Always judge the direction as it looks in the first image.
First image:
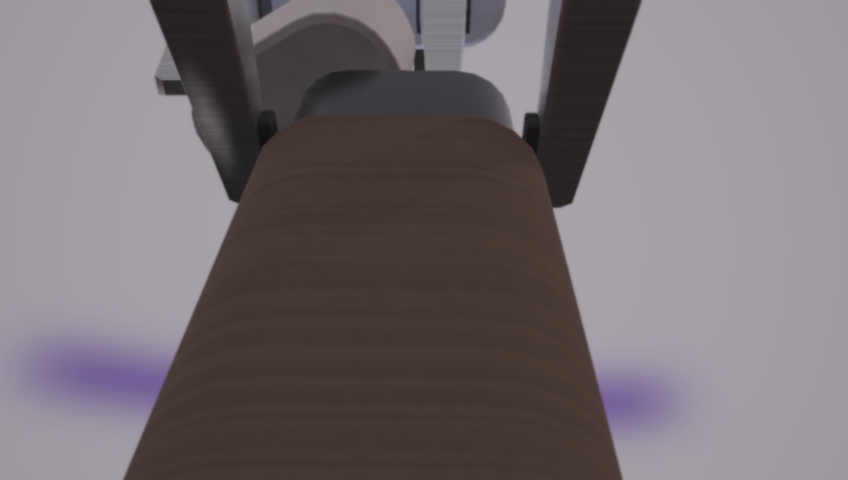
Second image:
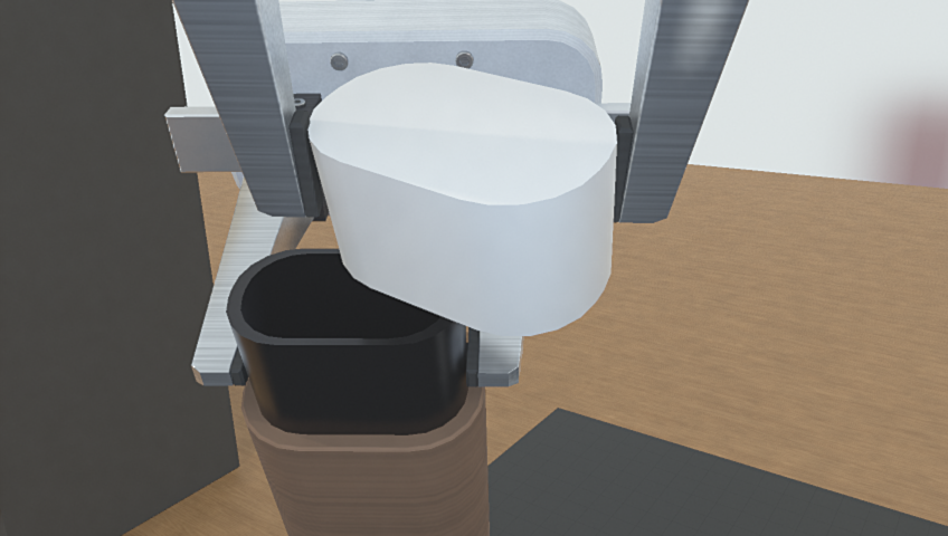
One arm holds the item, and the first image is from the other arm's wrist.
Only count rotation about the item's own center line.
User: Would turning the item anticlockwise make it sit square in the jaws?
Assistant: No

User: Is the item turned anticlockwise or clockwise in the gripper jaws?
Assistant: Anticlockwise
